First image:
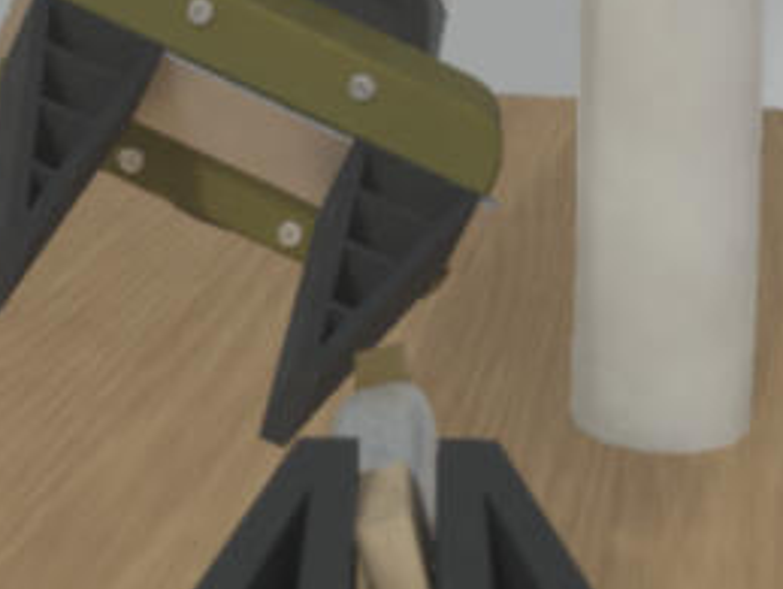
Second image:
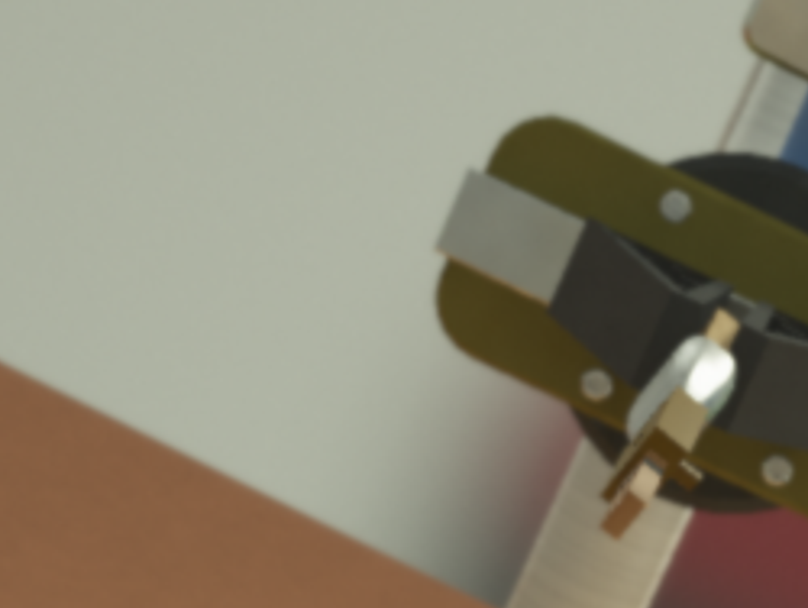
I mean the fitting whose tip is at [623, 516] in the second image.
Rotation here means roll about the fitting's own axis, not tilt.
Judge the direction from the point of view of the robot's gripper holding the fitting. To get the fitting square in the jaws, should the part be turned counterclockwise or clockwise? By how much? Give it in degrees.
Clockwise, 14°

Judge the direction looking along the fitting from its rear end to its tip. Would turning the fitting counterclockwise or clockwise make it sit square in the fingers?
Clockwise

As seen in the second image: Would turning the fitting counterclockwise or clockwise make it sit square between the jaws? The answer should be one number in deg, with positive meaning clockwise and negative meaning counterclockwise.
-14
